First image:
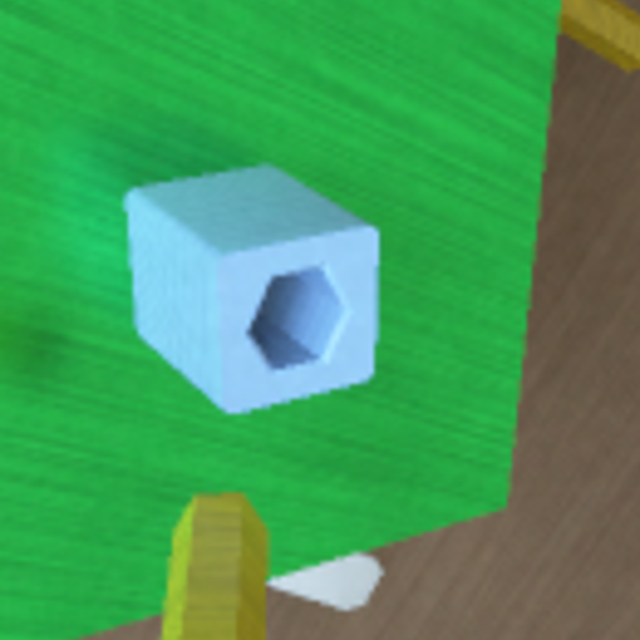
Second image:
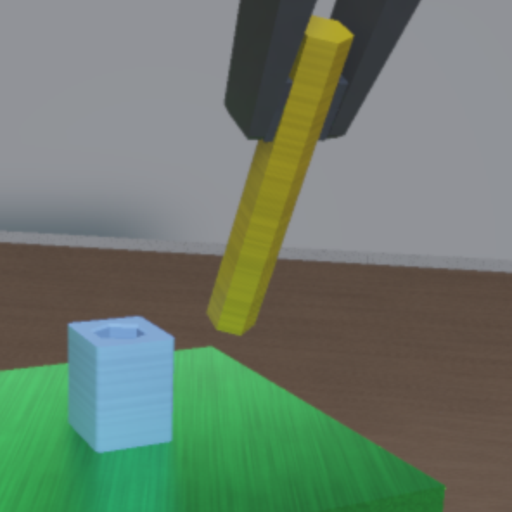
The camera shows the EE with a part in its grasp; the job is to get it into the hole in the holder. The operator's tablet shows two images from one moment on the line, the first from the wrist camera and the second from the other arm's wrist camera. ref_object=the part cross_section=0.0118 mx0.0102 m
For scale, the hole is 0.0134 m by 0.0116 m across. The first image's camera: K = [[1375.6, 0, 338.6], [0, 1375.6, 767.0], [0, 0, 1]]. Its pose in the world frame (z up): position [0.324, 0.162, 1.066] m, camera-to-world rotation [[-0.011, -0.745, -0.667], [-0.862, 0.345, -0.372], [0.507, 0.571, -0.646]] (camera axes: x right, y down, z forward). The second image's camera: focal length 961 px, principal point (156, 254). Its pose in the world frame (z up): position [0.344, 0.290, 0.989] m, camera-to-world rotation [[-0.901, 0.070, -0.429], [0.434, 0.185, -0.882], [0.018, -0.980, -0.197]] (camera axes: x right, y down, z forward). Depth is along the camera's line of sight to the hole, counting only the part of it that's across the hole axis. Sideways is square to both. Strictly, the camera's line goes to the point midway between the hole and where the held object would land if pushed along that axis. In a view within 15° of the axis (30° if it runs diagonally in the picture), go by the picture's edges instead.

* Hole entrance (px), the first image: (300, 321)
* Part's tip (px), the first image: (221, 529)
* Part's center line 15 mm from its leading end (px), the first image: (216, 593)
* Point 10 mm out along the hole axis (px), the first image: (342, 352)
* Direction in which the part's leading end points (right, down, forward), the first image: [-0.03, -0.63, 0.77]
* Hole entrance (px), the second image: (120, 331)
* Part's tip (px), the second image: (230, 318)
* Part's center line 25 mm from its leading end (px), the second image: (256, 236)
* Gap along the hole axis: 5 mm
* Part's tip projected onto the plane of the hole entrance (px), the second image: (229, 337)
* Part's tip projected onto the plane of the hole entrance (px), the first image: (204, 513)
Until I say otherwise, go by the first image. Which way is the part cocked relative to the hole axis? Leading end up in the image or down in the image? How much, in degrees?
20 degrees up
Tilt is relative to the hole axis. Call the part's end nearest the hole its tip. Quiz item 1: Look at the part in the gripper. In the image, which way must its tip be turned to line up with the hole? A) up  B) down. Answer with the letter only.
B
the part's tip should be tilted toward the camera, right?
yes
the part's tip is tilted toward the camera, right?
no
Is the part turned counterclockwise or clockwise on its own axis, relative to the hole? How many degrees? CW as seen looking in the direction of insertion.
0 degrees
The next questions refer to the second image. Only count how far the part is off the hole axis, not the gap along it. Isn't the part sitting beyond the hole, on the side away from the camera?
No
